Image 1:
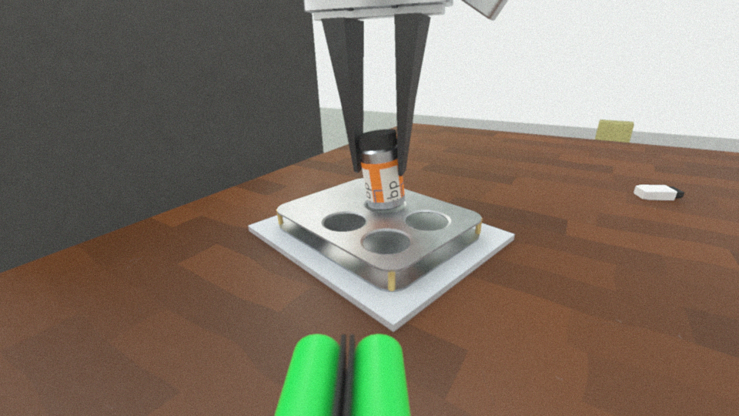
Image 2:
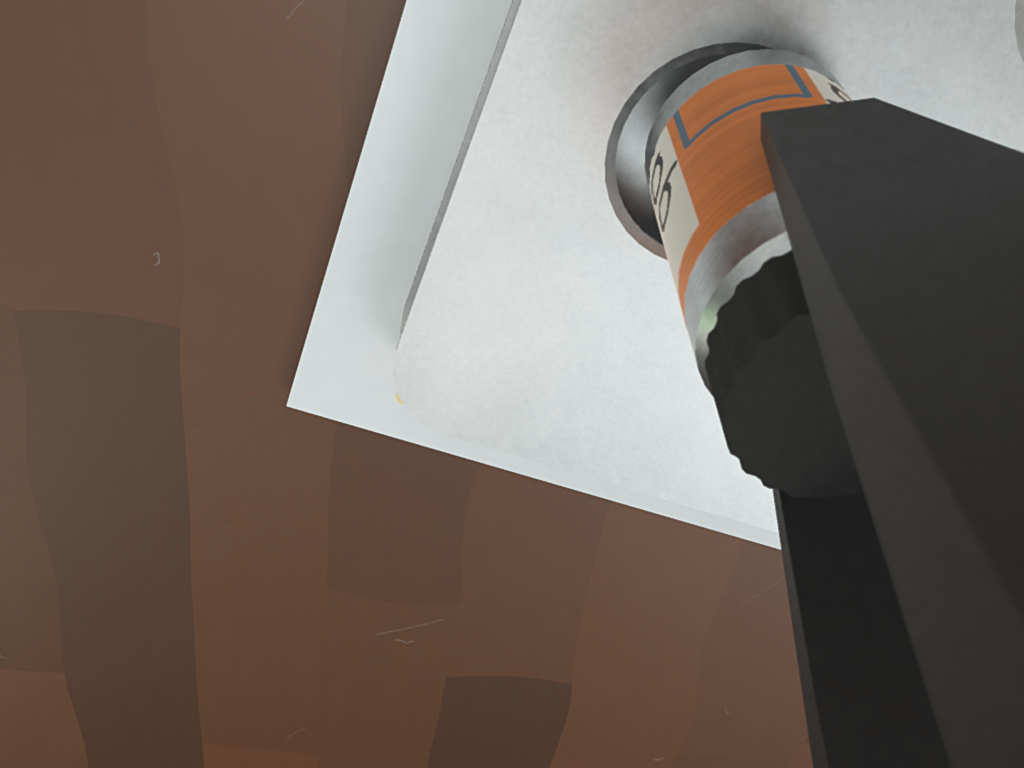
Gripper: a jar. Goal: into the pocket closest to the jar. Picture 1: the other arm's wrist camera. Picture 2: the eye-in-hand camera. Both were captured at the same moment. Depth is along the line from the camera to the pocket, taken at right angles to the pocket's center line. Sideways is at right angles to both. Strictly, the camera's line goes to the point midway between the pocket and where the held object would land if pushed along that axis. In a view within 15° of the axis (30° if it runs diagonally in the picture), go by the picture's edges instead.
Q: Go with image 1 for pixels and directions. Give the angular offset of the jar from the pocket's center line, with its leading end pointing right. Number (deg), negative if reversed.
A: +7
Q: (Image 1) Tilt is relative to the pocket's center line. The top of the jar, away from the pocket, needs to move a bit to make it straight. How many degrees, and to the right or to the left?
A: 7° to the right
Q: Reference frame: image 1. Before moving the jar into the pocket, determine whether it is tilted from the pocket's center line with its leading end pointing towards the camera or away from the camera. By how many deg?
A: Towards, 2 degrees
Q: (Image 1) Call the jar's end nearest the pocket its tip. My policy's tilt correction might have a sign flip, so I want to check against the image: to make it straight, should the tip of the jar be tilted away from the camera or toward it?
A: The tip should be tilted away from the camera.
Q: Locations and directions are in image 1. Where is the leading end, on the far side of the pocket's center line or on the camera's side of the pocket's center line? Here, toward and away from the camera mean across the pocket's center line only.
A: Camera's side
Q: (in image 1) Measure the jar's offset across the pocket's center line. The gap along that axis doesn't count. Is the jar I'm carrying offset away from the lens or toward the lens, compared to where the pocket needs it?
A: It's offset toward the lens.
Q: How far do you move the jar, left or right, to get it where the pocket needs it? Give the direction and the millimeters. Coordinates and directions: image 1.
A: 2 mm left
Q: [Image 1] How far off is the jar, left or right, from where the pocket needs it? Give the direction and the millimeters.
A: 2 mm right
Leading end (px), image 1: [386, 203]
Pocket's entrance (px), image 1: [384, 203]
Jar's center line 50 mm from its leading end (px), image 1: [379, 152]
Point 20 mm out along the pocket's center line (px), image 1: [384, 184]
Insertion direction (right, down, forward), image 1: [0.03, 0.91, 0.41]
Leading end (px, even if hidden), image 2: [745, 146]
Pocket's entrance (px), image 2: [720, 162]
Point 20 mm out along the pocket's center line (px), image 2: [744, 205]
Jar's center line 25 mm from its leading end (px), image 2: [780, 220]
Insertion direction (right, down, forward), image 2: [-0.01, -0.54, 0.84]
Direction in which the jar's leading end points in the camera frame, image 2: [-0.02, -0.65, 0.76]
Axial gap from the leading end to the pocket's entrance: 2 mm
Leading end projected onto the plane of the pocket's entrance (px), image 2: [743, 142]
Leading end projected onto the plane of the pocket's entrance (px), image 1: [386, 205]
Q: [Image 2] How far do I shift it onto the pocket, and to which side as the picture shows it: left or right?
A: 5 mm to the left
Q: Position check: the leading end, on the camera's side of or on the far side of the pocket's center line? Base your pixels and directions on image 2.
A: Camera's side
